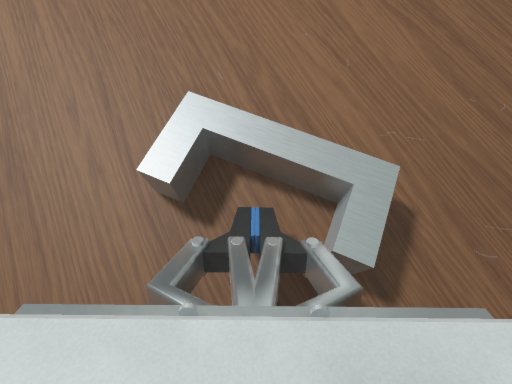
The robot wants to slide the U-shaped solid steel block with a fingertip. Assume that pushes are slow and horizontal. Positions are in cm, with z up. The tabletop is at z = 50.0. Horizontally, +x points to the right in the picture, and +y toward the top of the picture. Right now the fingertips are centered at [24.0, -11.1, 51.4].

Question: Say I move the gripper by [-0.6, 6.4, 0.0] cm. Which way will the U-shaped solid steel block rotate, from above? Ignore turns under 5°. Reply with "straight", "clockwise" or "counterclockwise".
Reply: clockwise

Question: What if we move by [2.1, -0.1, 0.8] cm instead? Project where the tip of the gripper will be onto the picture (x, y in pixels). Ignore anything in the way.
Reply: [299, 212]

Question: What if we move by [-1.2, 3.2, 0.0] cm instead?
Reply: [232, 157]

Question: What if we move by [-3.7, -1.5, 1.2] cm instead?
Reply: [169, 242]

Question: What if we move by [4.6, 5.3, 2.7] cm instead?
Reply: [351, 91]

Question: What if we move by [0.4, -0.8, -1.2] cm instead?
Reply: [263, 237]
